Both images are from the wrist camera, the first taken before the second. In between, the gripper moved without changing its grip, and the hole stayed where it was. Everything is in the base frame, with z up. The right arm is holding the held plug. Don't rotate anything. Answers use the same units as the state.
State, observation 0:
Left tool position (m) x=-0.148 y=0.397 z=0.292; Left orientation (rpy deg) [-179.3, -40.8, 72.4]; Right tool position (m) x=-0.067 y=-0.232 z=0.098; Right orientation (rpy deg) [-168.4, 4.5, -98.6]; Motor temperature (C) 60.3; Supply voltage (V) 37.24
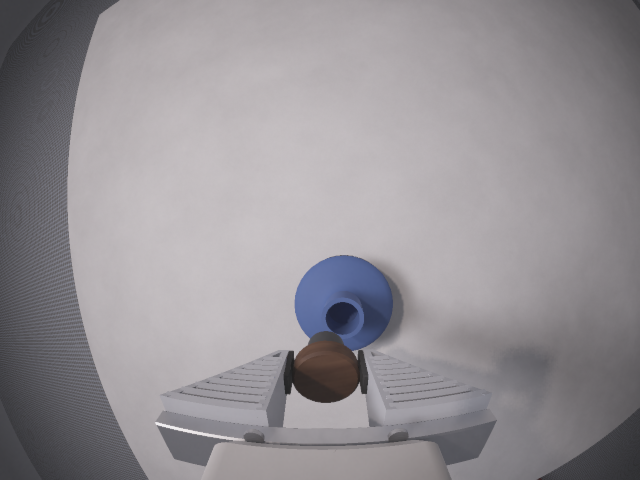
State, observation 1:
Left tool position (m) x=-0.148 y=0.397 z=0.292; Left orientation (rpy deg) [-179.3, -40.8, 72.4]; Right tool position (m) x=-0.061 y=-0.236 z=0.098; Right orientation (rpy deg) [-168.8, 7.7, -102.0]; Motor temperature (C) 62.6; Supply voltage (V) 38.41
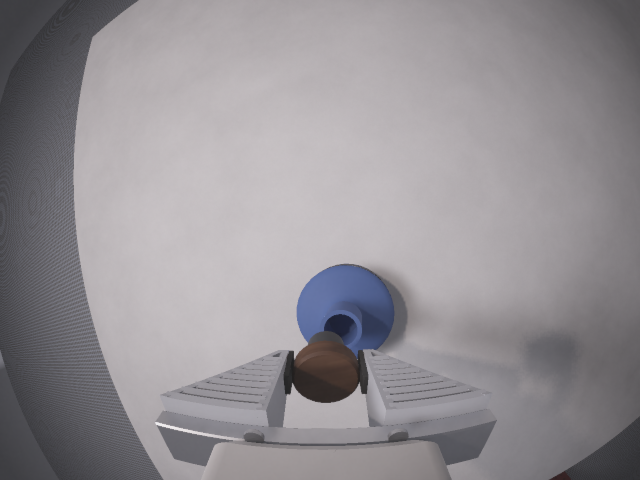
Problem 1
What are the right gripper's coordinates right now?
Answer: x=-0.061 y=-0.236 z=0.098
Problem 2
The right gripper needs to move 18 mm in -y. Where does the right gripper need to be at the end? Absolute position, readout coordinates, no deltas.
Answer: x=-0.061 y=-0.254 z=0.098
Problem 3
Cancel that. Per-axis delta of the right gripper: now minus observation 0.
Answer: x=0.006 y=-0.004 z=0.000
